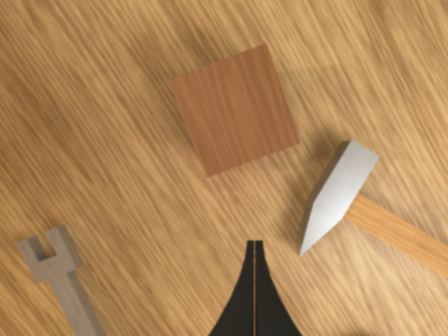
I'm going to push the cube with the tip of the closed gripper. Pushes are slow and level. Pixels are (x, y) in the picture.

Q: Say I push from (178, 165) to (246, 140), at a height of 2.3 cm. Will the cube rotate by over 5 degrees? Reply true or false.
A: true
